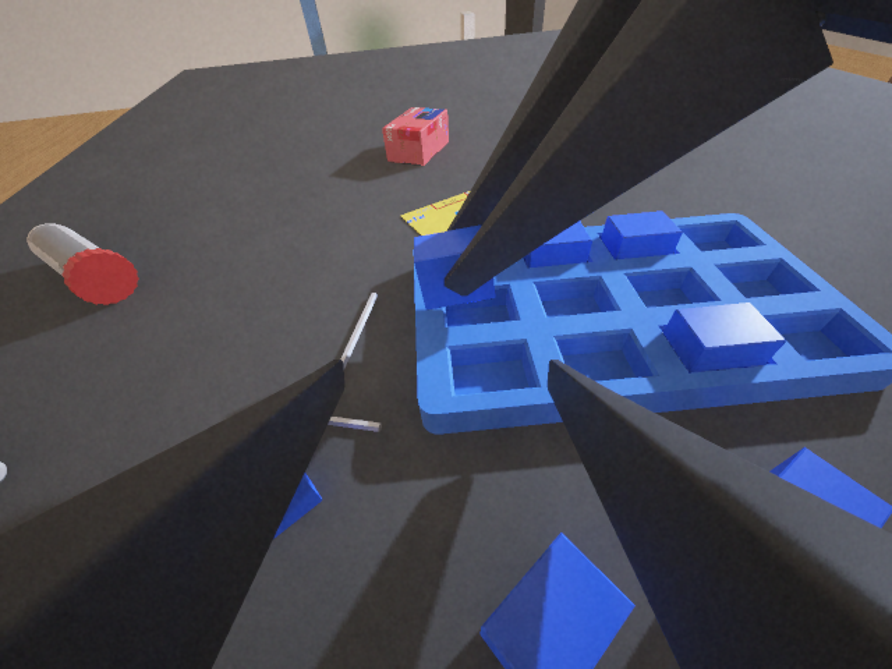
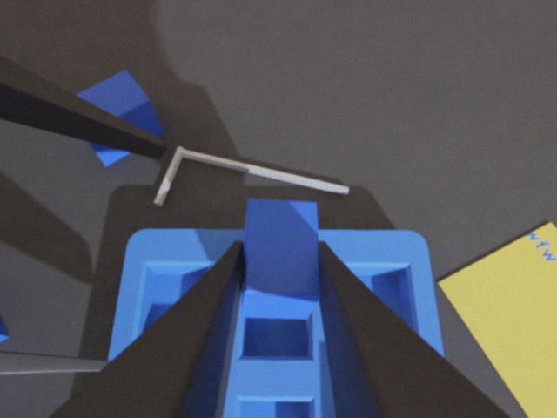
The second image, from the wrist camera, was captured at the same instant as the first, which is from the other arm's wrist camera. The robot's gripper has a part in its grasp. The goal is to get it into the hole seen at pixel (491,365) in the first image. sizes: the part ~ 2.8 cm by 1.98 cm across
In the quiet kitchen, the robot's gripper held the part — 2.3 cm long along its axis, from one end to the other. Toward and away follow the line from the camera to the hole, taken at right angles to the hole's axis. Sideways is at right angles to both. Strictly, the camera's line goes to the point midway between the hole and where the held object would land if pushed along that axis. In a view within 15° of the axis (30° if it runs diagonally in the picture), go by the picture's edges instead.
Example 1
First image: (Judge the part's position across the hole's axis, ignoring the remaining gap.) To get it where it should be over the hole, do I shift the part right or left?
right
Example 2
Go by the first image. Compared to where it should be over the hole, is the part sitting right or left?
left
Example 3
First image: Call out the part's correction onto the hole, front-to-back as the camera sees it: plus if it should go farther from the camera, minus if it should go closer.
-32 mm
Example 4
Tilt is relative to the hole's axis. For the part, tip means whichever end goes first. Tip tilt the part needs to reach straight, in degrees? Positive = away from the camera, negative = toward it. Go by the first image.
+6°
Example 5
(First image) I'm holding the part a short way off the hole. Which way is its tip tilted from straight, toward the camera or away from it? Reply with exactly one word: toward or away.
toward
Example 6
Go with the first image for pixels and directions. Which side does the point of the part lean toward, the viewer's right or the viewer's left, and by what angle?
The viewer's right, 6°
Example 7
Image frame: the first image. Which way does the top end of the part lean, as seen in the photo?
Left
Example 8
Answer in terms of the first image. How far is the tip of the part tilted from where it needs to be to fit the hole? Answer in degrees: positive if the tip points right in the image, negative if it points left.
+6°
